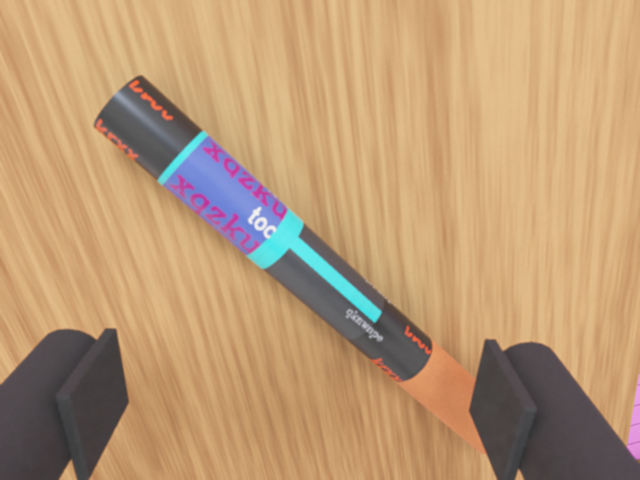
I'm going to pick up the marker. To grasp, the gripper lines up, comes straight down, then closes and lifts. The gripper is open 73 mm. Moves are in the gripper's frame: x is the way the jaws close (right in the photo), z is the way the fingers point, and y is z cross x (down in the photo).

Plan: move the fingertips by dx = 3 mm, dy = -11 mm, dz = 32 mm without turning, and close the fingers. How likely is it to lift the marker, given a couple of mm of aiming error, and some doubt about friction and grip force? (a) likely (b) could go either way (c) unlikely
a
